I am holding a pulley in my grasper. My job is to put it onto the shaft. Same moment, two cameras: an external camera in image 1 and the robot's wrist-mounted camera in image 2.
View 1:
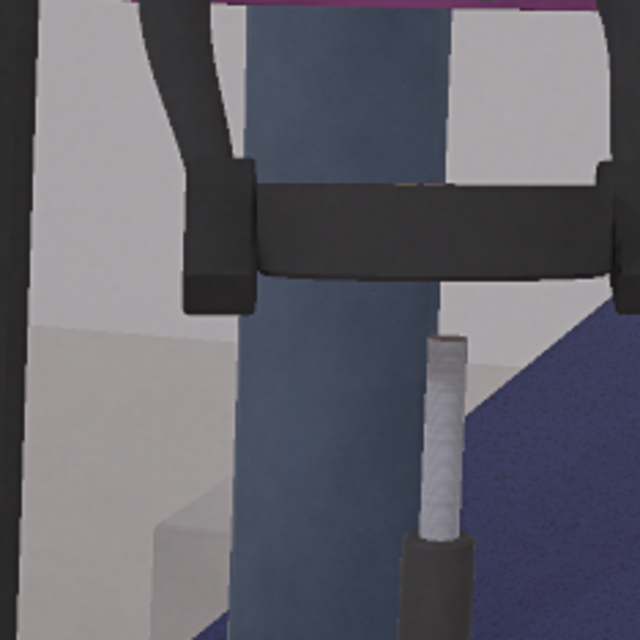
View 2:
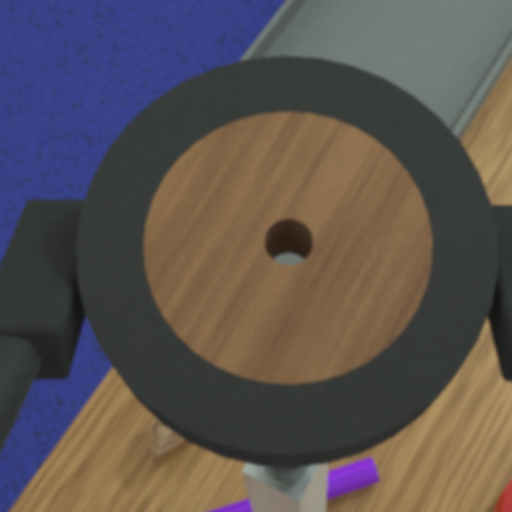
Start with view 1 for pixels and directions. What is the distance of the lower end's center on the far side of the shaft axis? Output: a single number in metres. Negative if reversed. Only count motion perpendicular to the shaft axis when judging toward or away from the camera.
-0.0002

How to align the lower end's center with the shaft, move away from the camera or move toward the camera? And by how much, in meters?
Away, 0.0002 m

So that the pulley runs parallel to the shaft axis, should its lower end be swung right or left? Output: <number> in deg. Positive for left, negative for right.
+2

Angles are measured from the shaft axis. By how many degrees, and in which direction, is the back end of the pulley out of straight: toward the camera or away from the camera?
7°, away from the camera

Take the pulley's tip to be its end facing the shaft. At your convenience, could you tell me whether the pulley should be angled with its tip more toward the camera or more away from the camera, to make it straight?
Away
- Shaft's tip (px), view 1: (448, 338)
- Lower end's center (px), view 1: (434, 274)
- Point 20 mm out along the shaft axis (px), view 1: (454, 197)
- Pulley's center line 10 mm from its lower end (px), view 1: (435, 203)
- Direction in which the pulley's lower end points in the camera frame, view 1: [-0.01, 1.00, -0.05]
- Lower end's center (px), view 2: (288, 274)
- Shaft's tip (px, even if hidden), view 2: (272, 301)
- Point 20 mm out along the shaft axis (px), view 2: (267, 235)
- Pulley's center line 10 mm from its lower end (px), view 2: (288, 249)
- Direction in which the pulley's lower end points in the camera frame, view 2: [-0.04, 0.32, 0.95]
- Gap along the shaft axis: 0.0089 m
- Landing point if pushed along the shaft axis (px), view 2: (289, 301)
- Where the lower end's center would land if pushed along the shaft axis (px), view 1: (431, 337)

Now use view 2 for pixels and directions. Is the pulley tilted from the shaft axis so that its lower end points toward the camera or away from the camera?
Away

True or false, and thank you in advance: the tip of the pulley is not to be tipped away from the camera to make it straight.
True
